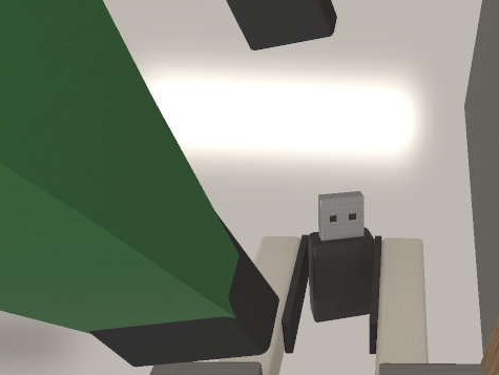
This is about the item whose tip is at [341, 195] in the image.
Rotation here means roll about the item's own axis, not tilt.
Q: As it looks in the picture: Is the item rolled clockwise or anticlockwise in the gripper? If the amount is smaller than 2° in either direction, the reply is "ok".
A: Anticlockwise
